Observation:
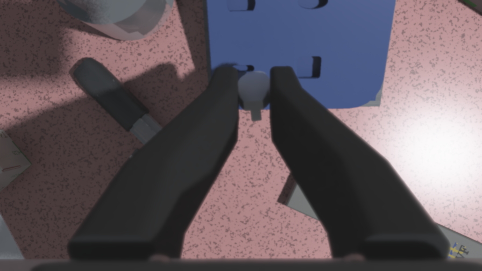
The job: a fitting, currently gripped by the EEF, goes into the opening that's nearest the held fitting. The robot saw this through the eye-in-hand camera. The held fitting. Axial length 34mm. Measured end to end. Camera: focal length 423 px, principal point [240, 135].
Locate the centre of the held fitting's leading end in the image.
[255, 72]
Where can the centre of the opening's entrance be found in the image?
[242, 68]
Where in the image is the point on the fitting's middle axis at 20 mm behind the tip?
[254, 90]
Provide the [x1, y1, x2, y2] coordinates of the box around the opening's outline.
[231, 65, 254, 72]
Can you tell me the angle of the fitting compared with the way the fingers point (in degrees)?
2
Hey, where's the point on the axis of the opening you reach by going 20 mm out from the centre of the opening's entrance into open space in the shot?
[241, 85]
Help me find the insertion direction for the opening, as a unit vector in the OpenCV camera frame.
[0.02, -0.50, 0.87]
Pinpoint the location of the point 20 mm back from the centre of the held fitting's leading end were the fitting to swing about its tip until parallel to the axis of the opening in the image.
[255, 90]
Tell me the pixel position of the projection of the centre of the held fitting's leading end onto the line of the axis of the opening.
[242, 77]
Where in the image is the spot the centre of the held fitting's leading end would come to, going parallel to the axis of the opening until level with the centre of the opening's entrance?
[255, 63]
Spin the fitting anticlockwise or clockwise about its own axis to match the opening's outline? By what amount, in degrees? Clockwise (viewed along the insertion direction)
5° clockwise
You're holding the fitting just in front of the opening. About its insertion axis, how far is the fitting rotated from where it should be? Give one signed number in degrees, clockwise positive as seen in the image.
-5°
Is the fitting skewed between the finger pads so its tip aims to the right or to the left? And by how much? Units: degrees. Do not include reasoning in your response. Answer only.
2° right
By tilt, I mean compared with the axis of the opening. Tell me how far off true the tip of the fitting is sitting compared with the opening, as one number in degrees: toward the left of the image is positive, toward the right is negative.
-2°
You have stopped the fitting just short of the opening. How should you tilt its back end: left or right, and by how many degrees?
Right, 2°
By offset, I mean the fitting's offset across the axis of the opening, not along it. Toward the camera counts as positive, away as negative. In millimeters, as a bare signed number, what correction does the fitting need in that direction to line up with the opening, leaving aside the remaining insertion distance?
-2.8
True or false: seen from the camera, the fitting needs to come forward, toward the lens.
False
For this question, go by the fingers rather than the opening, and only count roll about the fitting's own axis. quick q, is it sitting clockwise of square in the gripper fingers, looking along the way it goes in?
no
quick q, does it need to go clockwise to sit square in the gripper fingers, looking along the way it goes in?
yes
